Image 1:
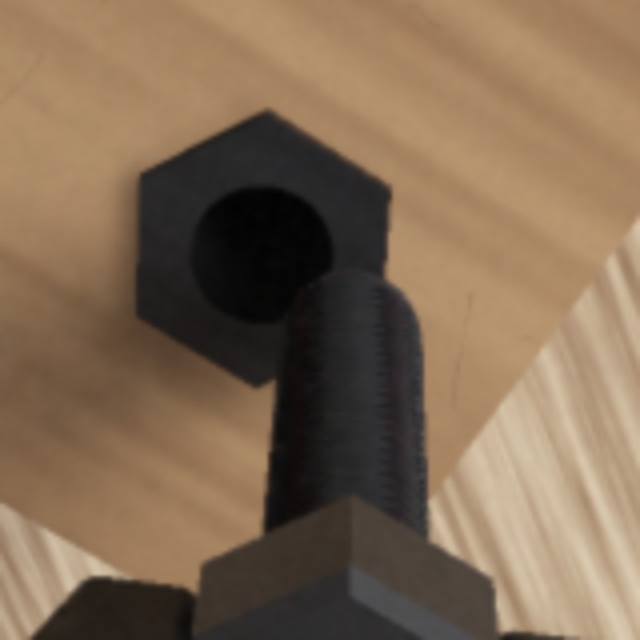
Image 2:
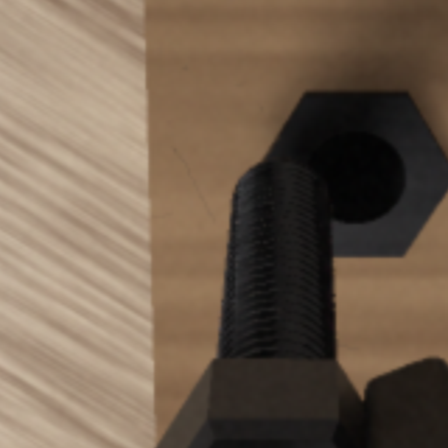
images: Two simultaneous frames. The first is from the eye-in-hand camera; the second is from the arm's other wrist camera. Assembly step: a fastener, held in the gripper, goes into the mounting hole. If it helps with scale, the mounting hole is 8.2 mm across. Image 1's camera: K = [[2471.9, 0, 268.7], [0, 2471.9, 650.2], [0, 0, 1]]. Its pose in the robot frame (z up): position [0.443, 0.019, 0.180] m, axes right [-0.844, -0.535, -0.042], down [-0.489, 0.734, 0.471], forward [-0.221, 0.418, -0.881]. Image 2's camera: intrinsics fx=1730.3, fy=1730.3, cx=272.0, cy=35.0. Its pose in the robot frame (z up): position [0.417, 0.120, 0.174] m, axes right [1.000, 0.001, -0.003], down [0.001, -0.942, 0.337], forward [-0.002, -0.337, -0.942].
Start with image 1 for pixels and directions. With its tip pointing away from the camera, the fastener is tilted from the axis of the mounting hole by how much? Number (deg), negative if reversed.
-1
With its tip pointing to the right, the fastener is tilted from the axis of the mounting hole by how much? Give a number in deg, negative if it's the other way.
0
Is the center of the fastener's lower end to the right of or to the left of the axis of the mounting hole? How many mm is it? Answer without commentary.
Right, 5.4 mm
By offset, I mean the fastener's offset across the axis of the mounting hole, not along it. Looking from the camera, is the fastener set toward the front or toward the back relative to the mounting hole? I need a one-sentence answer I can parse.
It is set toward the back.
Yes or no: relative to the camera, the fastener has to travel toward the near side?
Yes
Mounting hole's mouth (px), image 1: x=261, y=255
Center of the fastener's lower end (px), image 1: x=351, y=334
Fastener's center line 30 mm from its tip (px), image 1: x=344, y=584
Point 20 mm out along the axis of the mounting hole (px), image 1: x=243, y=388
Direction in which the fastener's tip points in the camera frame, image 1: [0.04, -0.49, 0.87]
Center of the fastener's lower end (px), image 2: x=280, y=201
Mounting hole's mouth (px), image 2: x=355, y=178
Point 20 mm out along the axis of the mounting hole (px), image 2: x=367, y=296
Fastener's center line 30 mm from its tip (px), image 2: x=275, y=402
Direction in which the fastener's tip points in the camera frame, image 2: [0.01, -0.32, 0.95]
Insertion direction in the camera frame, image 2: [0.00, -0.34, 0.94]
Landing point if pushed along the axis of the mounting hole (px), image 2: x=280, y=179
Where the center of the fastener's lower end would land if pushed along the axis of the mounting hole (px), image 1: x=352, y=308
